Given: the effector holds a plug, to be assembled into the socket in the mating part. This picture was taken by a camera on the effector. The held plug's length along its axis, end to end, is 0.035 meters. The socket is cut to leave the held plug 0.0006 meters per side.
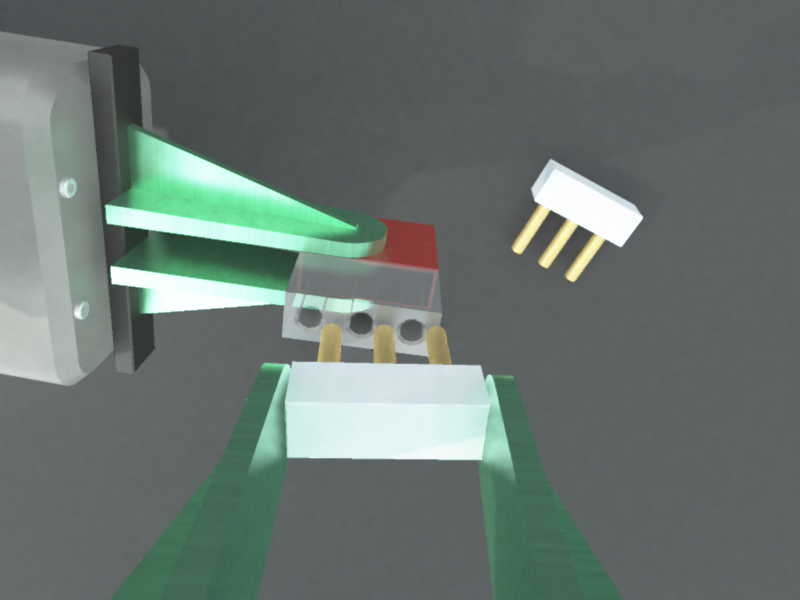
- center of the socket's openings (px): (361,325)
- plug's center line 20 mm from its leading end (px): (385,384)
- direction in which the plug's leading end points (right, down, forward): [-0.04, -0.48, 0.88]
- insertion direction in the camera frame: [0.01, -0.47, 0.88]
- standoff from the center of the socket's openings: 1.6 mm
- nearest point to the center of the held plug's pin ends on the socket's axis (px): (360,329)
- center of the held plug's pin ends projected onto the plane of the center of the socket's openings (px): (384,329)
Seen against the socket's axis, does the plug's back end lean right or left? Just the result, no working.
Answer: right
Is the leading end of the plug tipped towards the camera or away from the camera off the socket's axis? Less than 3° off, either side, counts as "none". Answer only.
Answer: none
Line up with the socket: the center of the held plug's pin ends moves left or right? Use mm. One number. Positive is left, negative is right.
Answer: +5.4
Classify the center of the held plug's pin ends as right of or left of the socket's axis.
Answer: right
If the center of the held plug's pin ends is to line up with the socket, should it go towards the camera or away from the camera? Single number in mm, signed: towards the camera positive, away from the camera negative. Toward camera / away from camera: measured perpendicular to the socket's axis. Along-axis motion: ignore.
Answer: +0.5
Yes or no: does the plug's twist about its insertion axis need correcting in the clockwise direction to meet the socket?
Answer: Yes
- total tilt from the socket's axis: 3°
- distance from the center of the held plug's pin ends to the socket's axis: 5.5 mm
